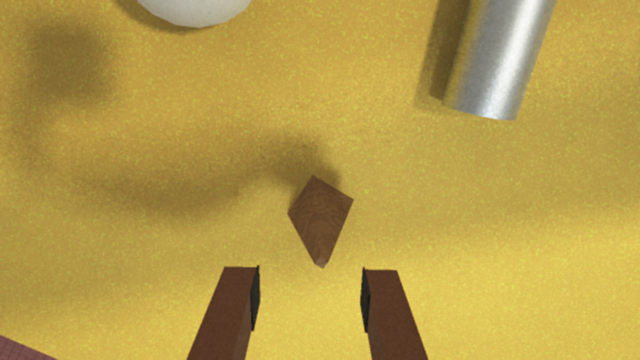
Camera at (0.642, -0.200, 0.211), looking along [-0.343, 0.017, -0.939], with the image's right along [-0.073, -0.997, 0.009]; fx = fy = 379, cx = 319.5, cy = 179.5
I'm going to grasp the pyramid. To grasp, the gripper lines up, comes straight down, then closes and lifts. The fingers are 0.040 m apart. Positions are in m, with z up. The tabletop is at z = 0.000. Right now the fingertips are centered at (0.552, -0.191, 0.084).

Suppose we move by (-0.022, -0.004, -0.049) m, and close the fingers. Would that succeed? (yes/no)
no

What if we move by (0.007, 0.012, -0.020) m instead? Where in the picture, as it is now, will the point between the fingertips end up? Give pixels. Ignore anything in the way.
(281, 245)

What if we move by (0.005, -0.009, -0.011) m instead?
(331, 256)

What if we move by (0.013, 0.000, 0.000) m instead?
(307, 255)

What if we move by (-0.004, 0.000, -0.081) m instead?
(313, 208)

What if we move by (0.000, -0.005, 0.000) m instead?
(322, 283)

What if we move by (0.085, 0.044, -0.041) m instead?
(190, 63)

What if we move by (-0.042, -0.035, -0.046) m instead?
(382, 294)
